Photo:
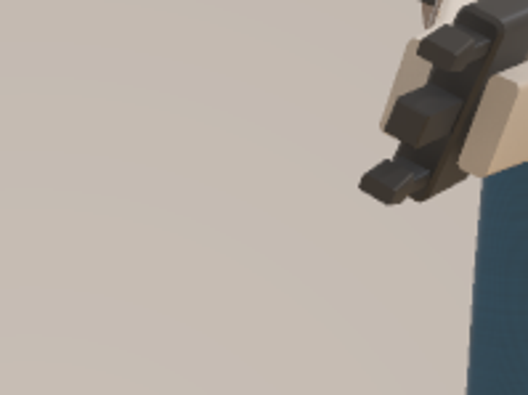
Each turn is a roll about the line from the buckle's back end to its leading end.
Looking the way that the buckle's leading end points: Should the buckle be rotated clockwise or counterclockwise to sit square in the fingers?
Clockwise
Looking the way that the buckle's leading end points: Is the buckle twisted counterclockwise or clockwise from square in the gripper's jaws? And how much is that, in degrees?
4.6 degrees counterclockwise
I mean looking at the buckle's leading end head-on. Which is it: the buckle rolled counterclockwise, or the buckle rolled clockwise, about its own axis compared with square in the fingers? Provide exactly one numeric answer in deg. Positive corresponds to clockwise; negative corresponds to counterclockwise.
4.6
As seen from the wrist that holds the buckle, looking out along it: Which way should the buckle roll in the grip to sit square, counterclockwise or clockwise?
Clockwise
